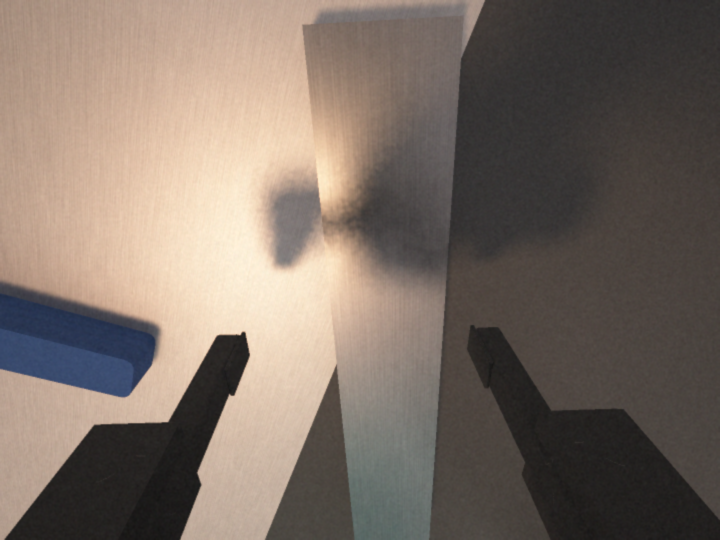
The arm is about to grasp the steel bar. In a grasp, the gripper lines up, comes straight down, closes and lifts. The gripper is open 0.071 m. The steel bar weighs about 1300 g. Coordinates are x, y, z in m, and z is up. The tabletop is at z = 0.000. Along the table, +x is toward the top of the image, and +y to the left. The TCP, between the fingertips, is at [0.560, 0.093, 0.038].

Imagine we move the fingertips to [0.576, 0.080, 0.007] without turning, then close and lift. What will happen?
It swings in the fingers, since they grip too far from its center of mass.

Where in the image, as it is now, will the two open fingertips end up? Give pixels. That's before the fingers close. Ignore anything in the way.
[297, 259] and [484, 254]

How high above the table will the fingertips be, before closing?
0.007 m
